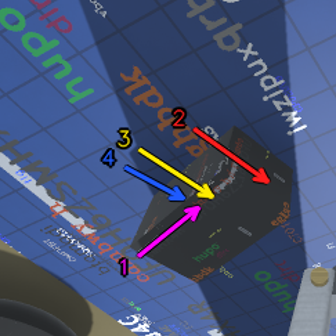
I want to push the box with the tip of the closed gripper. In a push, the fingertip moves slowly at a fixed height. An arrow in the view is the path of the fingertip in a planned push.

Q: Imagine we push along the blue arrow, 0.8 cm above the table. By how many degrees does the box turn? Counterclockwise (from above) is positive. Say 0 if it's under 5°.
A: 22
